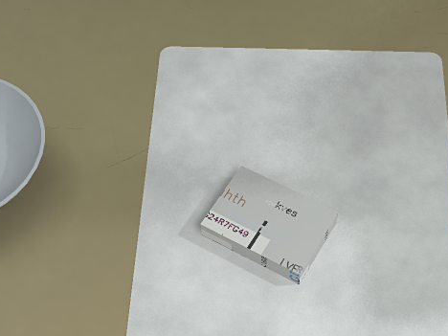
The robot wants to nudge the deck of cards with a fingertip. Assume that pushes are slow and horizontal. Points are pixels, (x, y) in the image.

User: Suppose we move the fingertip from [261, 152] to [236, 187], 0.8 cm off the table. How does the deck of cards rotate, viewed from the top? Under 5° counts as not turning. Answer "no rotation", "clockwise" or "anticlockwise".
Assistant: anticlockwise
